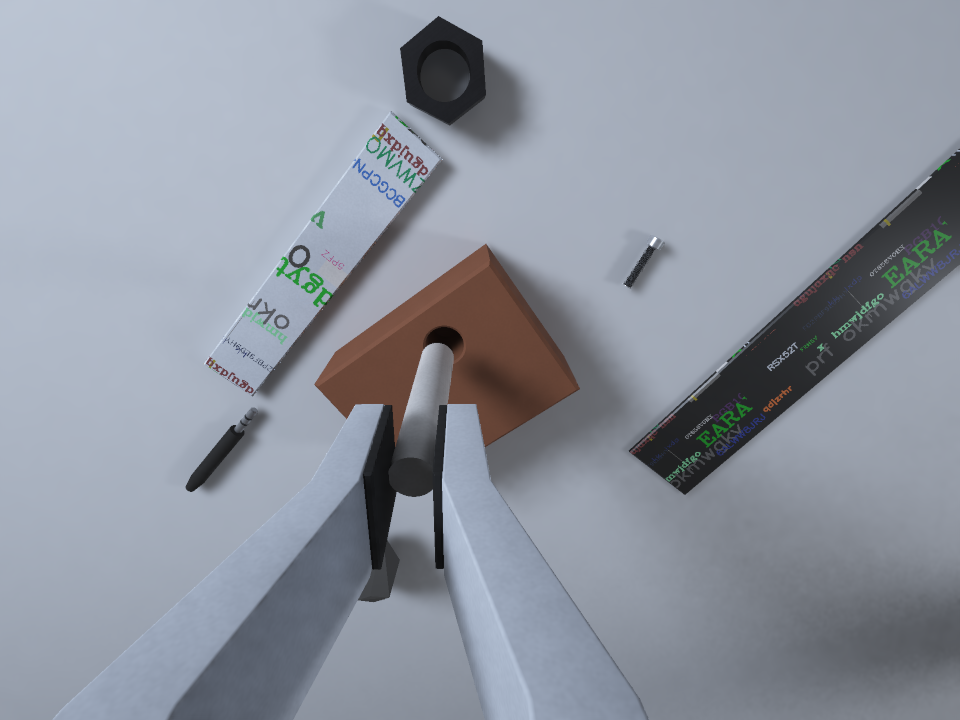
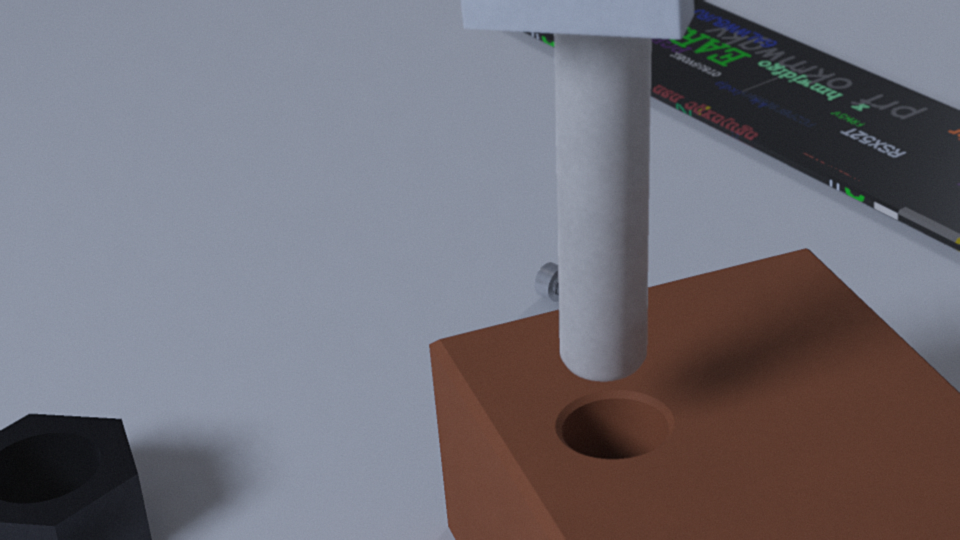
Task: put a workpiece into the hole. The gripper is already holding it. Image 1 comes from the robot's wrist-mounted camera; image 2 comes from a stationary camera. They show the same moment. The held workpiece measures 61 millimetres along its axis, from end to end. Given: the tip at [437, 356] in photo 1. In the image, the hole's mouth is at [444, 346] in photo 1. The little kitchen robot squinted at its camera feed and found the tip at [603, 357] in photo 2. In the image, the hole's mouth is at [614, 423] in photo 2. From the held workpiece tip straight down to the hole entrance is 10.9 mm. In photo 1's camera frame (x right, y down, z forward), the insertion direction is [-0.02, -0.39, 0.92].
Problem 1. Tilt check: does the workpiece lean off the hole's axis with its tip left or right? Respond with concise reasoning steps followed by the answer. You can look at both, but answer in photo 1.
Tip at [437, 356]
50 mm back along its center line: [418, 447]
If it were straight, that would be at [427, 438]
The difference has a component of 7.4 px left
At about 4.31 px/mm, that's 7.4 / 4.31 = 1.7 mm
Its rear end leans asin(1.7 / 50) = 2° that way, so its tip points right
Answer: Right

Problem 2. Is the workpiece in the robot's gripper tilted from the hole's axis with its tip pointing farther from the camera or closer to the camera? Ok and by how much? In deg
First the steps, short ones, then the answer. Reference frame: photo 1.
If it were straight, the workpiece would be seen about 23° from end-on
It's seen about 26° from end-on
Its rear end leans 26 - 23 = 3° farther from the camera, so its tip points closer to the camera
Answer: 3 degrees closer

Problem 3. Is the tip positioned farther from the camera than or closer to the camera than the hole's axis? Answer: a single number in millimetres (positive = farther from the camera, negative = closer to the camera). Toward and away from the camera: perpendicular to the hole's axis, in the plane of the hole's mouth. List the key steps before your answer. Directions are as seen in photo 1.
Photo 1: tip at [437, 356], hole at [444, 346]
Photo 2: tip at [603, 357], hole at [614, 423]
Let g be the gap along the axis, d the offset away from photo 1's camera, and s the offset to the right in photo 1
s ≈ -1.8 mm
In photo 1 it looks 3.6 mm out along the axis: 0.36 g + 0.93 d + 0.01 s = 3.6
In photo 2 it looks 8.0 mm out along the axis: 0.82 g - 0.22 d + 0.54 s = 8.0
Solving: g = 10.9 mm, d = -0.3 mm
Answer: -0.3

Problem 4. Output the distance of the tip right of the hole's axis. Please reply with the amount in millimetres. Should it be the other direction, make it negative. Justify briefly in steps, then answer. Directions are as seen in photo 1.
Tip at [437, 356], hole at [444, 346]
Gap along the axis ≈ 10.9 mm
Pushed straight in, it lands at [439, 344]
Its miss has a component of 5.2 px left
Scale that way ≈ 2.9 px/mm
Offset = 5.2 / 2.9 = 1.8 mm
Answer: -1.8
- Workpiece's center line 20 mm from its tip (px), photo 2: [603, 218]
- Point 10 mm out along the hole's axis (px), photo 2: [611, 357]
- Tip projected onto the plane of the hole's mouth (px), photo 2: [607, 431]

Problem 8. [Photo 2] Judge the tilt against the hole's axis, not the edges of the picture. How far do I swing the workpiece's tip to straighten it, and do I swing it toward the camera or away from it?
3°, toward the camera

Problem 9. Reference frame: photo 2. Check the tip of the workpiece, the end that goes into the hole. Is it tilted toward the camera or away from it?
Away from it
